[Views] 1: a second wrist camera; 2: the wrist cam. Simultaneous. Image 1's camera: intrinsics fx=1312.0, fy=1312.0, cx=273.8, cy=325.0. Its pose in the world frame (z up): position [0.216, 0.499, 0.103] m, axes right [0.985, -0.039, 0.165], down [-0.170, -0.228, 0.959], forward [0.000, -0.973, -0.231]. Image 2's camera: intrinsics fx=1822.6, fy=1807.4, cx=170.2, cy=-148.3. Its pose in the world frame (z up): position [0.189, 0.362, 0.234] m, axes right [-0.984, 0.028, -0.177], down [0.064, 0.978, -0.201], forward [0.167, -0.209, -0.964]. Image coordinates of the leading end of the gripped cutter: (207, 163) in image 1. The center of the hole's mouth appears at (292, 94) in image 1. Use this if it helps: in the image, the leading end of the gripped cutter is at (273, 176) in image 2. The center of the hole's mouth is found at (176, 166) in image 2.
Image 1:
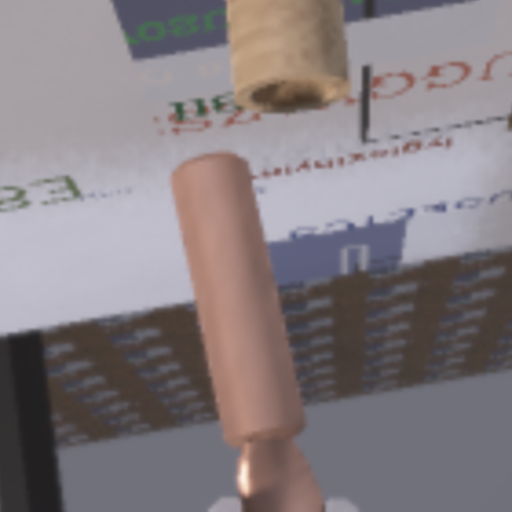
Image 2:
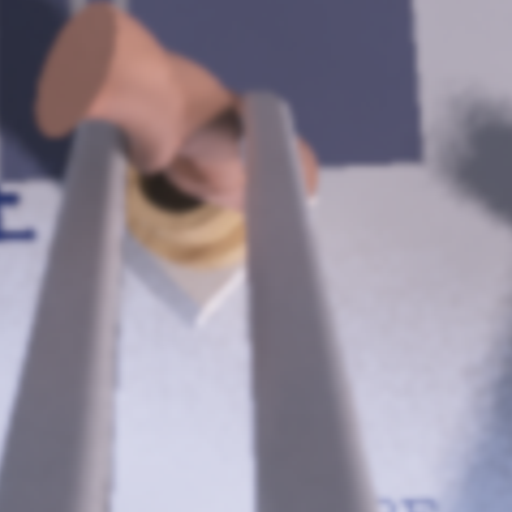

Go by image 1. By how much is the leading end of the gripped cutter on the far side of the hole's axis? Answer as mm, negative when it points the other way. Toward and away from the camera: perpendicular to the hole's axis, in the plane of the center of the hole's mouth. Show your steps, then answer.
Leading end at (207, 163), hole at (292, 94)
Gap along the axis ≈ 8.0 mm
Pushed straight in, it lands at (201, 96)
Its miss has a component of 5.7 px to the near side
Scale that way ≈ 2.8 px/mm
Offset = 5.7 / 2.8 = 2.0 mm
=> -2.0
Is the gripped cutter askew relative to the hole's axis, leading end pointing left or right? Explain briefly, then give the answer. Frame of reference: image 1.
Leading end at (207, 163)
30 mm back along its center line: (262, 417)
If it were straight, that would be at (228, 423)
The difference has a component of 34.2 px right
At about 8.98 px/mm, that's 34.2 / 8.98 = 3.8 mm
Its rear end leans asin(3.8 / 30) = 7° that way, so its leading end points left
=> Left
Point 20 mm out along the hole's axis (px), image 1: (308, 260)
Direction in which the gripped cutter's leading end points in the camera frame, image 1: [-0.21, -0.96, 0.16]
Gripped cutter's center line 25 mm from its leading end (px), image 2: (225, 149)
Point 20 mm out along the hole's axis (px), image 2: (156, 142)
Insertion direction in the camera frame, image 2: [0.10, 0.28, 0.95]
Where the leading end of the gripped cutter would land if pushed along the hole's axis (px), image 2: (277, 185)
